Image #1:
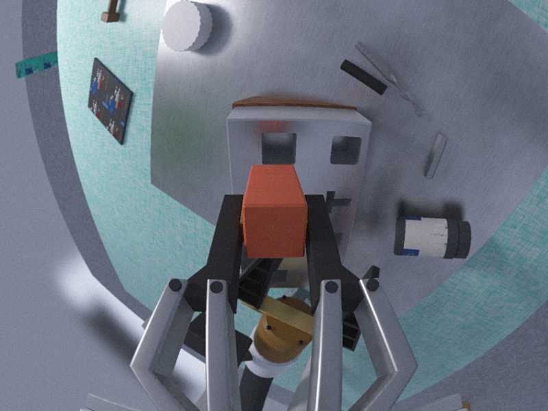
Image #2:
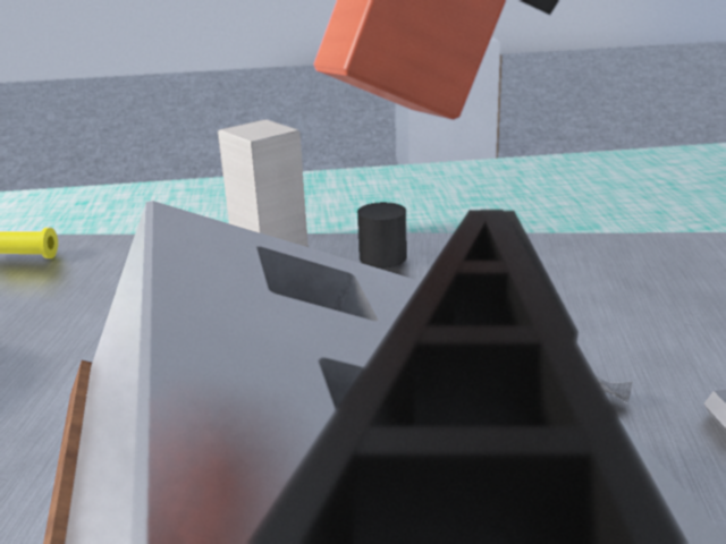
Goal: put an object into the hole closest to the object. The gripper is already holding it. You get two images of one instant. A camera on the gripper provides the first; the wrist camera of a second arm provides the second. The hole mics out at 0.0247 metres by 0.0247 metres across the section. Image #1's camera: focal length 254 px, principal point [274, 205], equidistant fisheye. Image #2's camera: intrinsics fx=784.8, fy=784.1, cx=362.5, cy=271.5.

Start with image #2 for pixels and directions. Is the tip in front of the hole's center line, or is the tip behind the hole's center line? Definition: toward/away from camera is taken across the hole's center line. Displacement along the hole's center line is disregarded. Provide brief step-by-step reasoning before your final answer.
Image #2: tip at [382, 94], hole at [315, 282]
Image #1: tip at [272, 184], hole at [278, 149]
Let g be the gap along the axis, d the offset away from image #2's camera, and s the offset to the right in image #2
s ≈ -2.2 mm
In image #2 it looks 38.4 mm out along the axis: 0.94 g + 0.34 d = 38.4
In image #1 it looks 20.3 mm out along the axis: 0.35 g - 0.87 d + 0.35 s = 20.3
Solving: g = 43.3 mm, d = -6.8 mm
So: in front
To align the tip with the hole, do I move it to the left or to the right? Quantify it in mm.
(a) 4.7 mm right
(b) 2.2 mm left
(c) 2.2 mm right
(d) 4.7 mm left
c
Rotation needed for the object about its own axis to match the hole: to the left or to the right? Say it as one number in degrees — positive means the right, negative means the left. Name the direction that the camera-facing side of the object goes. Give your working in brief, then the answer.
Across its tip, its midline runs from [330, 72] to [431, 114]
Matched to the hole, that would run from [330, 72] to [431, 114]
So it's rolled about 0°
So: 0
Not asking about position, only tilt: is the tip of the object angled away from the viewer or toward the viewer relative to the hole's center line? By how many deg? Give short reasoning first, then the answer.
If it were straight, the object would be seen about 84° from end-on
It's seen about 93° from end-on
Its tail end leans 93 - 84 = 9° away from the viewer, so its tip points toward the viewer
So: toward, 9°
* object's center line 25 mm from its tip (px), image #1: [273, 201]
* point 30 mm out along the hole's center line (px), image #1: [279, 166]
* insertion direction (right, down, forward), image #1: [0.00, -0.55, 0.84]
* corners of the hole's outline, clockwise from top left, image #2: [255, 244], [354, 273], [379, 322], [269, 292]
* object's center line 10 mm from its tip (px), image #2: [401, 44]
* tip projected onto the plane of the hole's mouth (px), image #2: [301, 288]
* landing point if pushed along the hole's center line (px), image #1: [273, 156]
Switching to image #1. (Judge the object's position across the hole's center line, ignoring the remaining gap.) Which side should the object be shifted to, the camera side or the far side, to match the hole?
The camera side, 5.7 mm.
